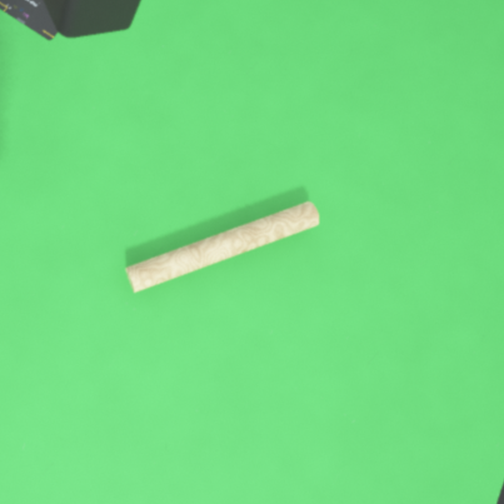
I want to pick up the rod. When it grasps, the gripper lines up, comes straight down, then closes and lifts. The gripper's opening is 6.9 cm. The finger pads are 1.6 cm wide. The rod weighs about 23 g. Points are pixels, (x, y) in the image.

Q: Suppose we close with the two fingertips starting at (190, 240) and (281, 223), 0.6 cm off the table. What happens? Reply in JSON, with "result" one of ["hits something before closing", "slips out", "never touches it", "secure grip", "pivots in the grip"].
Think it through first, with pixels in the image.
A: Way in: a finger hits the rod at (288, 220).
Answer: {"result": "hits something before closing"}
